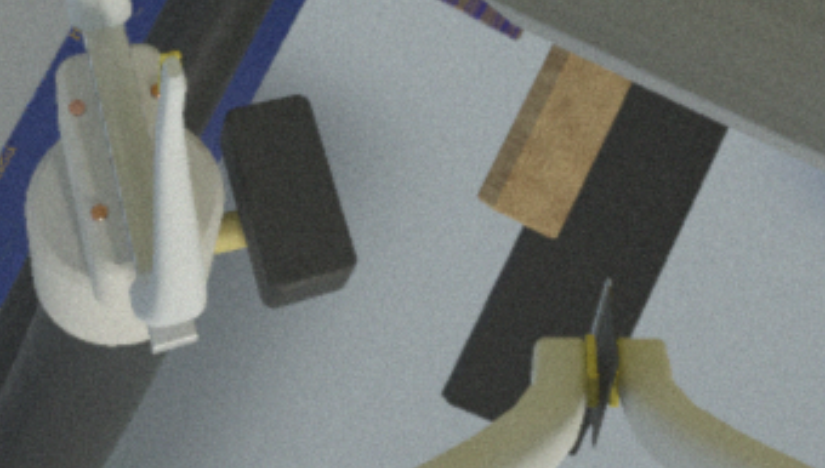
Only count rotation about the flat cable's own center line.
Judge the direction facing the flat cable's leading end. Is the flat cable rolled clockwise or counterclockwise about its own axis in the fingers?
counterclockwise
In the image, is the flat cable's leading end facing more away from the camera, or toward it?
away
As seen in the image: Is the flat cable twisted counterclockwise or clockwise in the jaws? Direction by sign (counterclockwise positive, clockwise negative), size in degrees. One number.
-16
